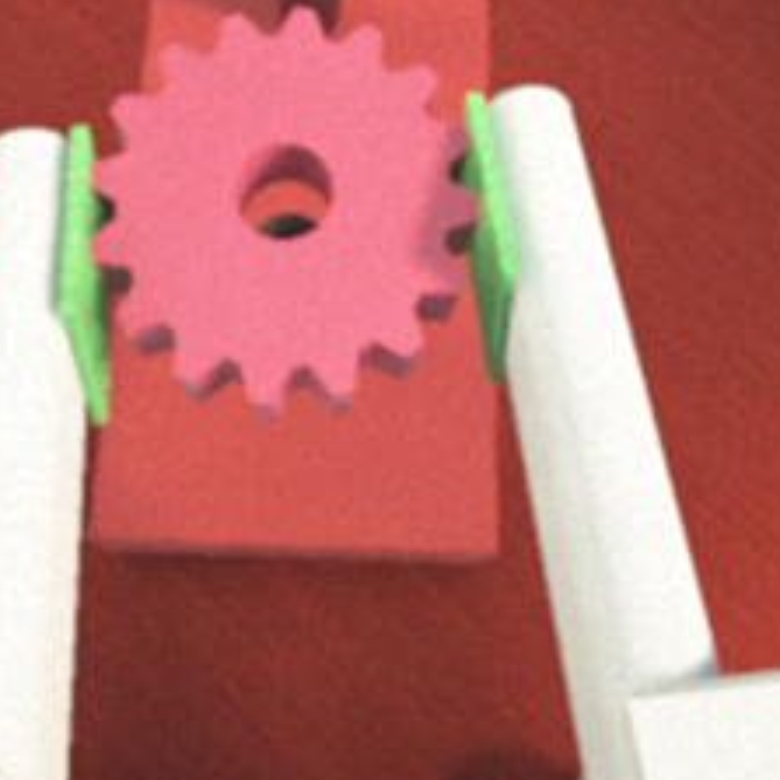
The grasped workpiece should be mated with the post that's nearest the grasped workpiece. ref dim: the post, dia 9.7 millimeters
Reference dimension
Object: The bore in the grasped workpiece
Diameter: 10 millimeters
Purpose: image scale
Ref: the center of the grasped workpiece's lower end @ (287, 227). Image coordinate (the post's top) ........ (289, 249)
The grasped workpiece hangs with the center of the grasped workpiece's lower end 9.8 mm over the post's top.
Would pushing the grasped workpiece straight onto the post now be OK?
Yes. It's lined up and straight, so push it straight on.
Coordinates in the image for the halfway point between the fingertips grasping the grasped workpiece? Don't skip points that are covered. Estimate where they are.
(283, 170)
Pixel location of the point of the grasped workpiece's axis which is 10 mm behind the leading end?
(285, 201)
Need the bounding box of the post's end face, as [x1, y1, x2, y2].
[264, 225, 314, 275]
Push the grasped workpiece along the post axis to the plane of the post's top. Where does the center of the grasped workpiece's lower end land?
(288, 250)
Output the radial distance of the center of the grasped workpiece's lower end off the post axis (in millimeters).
0.1
